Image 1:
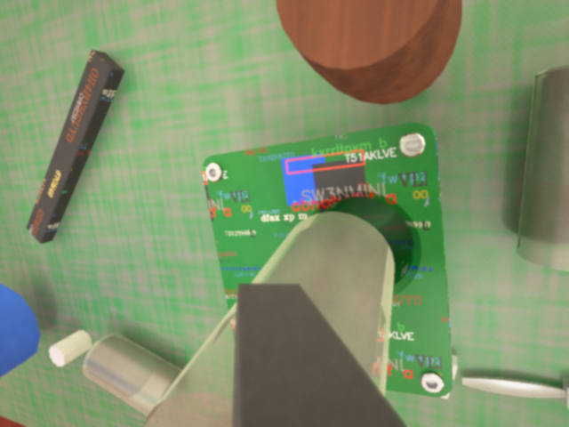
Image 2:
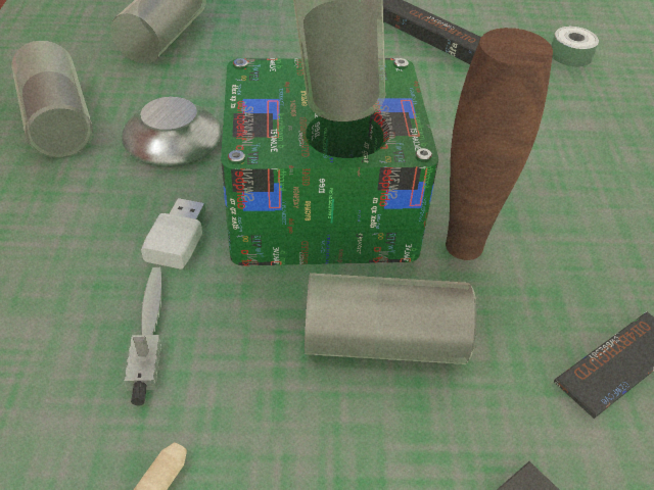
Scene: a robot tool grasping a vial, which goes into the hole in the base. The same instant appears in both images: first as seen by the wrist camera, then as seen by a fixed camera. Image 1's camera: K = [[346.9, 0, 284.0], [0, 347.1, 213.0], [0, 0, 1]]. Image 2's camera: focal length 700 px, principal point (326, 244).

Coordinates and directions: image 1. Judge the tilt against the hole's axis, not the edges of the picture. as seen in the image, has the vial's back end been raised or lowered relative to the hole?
it's been lowered.
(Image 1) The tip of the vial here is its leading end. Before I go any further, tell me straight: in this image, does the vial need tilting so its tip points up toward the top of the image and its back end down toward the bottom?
No
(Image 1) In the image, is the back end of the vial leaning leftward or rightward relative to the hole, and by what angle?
Rightward, 4.7°
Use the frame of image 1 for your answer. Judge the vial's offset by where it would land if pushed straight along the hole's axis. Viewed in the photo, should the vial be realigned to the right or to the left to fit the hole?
Right
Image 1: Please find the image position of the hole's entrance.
(359, 248)
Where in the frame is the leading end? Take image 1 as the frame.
(336, 262)
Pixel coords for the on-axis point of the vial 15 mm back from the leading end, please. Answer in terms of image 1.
(324, 293)
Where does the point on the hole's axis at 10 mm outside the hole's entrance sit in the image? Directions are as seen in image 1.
(351, 259)
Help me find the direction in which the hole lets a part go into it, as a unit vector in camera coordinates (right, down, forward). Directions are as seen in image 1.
[0.40, -0.22, 0.89]
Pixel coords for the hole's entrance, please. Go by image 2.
(345, 129)
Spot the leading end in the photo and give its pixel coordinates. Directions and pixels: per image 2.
(346, 97)
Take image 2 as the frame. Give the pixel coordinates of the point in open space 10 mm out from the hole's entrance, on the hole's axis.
(346, 107)
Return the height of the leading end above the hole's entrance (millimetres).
11.8 mm
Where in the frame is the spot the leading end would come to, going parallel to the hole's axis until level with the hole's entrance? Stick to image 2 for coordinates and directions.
(344, 124)
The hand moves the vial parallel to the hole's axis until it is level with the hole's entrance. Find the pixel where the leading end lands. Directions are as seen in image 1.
(347, 248)
